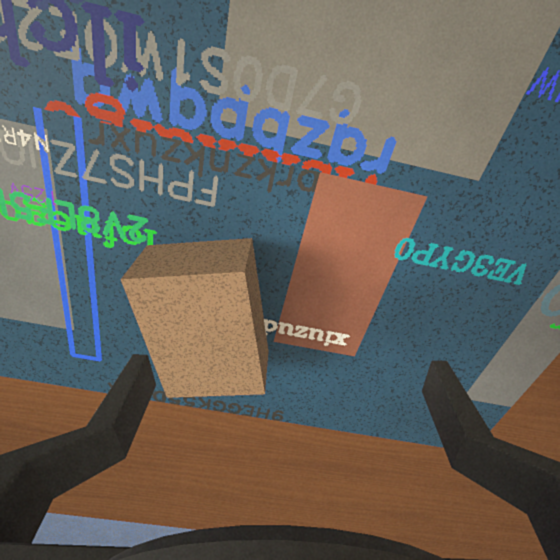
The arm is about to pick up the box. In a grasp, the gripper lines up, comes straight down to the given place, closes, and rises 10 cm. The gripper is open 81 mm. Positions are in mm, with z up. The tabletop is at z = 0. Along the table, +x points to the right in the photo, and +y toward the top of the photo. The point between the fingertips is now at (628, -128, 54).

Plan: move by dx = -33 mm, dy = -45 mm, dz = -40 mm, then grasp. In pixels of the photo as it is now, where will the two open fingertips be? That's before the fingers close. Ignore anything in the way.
(131, 372) and (304, 376)

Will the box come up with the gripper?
Yes
